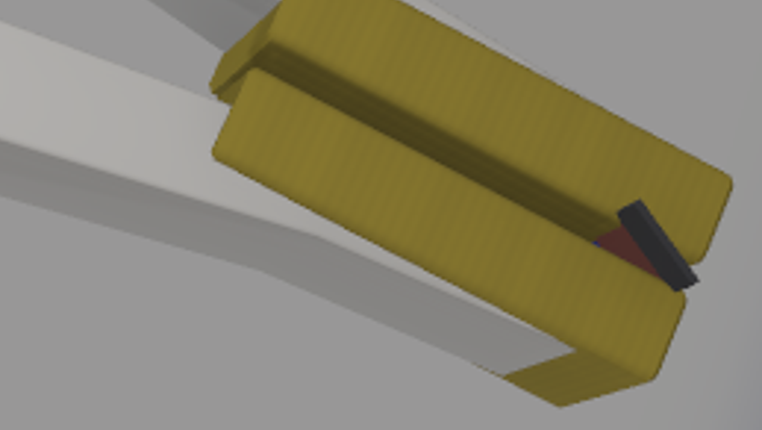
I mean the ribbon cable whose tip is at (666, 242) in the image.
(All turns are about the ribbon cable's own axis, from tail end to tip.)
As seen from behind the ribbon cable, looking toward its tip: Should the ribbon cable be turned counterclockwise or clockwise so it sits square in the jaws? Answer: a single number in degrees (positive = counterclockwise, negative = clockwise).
-28

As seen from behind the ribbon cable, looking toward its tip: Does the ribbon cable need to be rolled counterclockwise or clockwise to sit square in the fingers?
clockwise
